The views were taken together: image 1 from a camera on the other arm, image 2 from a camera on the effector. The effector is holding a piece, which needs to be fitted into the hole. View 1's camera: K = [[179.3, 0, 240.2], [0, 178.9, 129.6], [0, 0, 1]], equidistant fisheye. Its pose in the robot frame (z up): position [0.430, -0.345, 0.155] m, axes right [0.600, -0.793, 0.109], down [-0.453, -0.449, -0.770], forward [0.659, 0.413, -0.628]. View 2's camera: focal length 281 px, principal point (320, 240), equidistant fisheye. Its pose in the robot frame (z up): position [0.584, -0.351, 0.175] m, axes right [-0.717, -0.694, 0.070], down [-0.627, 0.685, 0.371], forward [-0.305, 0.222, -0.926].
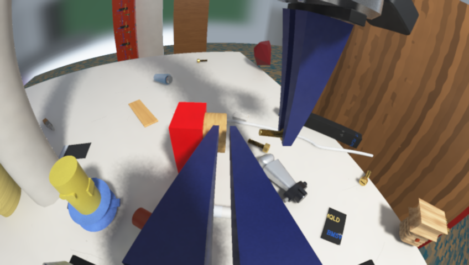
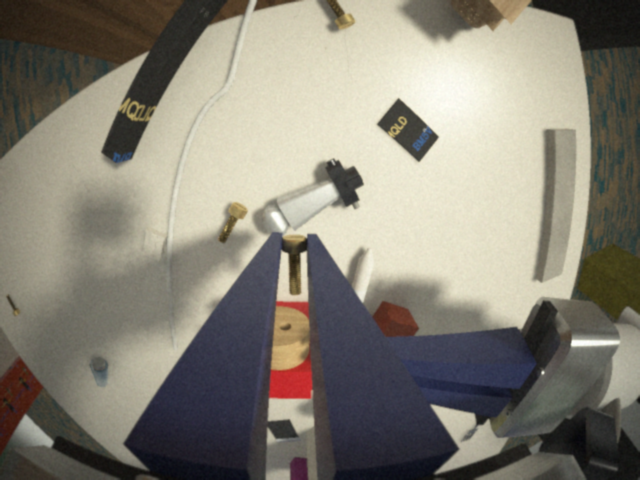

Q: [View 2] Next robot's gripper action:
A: Swing the piece's tail end 2 degrees right and 7 degrees towards the camera, pivoting on its tip. Shift the piece 5.1 mm left and 8.8 mm away from the camera. Then guide it straight in.
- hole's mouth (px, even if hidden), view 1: (225, 134)
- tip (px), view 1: (259, 132)
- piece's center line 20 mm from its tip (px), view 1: (281, 134)
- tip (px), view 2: (295, 293)
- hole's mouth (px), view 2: (285, 326)
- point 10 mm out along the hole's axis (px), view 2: (285, 312)
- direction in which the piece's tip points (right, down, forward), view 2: [-0.01, 0.97, 0.26]
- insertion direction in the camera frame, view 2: [-0.06, 0.93, 0.37]
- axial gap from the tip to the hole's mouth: 27.9 mm
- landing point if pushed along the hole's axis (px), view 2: (294, 336)
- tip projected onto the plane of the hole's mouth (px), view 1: (226, 130)
